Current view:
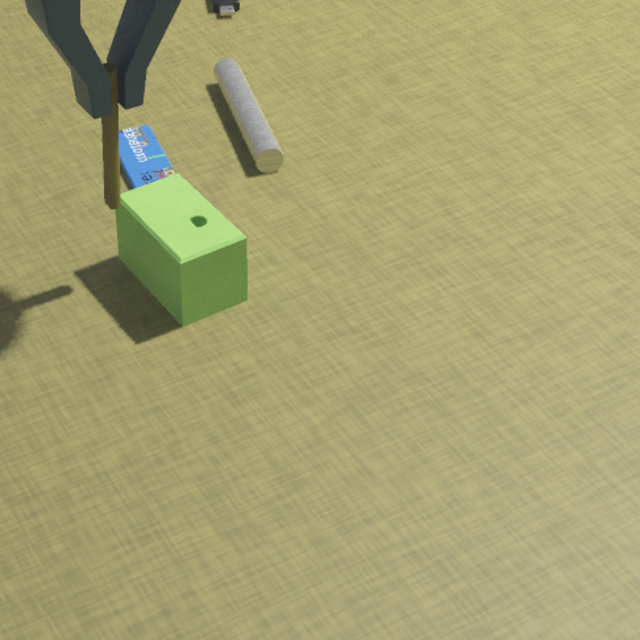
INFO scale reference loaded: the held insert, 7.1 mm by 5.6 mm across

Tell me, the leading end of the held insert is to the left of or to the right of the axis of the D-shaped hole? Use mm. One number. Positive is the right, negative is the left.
-35
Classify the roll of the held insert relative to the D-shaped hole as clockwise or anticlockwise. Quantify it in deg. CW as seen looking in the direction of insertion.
Can't tell exactly from this view: somewhere between 24° clockwise and 6° anticlockwise. A closer look or another angle would help.
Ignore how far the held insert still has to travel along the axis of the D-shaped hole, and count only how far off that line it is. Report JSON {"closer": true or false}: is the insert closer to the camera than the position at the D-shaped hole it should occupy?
{"closer": false}
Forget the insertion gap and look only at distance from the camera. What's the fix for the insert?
Move it toward the camera.
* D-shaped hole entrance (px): (197, 221)
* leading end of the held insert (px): (112, 204)
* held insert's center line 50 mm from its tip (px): (108, 101)
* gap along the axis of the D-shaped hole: 3 mm
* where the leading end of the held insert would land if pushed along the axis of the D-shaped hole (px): (112, 209)
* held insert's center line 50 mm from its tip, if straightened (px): (104, 100)
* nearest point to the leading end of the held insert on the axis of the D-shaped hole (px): (197, 215)
